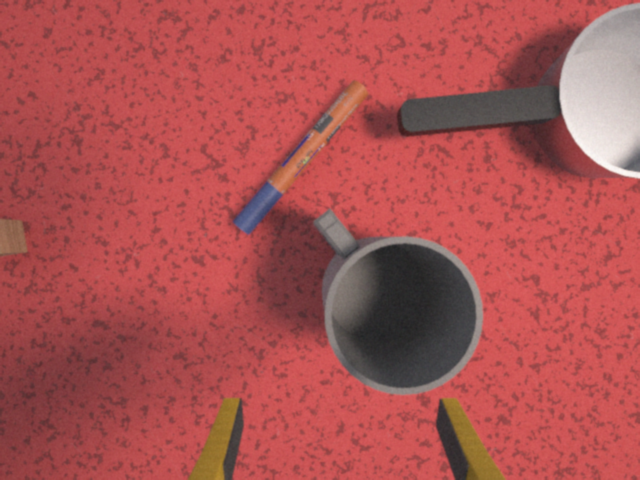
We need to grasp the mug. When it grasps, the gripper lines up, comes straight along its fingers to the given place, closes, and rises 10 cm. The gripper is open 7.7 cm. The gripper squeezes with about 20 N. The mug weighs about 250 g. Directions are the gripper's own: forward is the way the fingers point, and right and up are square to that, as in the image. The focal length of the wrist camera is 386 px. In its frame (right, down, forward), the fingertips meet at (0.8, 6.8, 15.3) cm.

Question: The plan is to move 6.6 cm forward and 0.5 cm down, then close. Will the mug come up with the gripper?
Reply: Yes
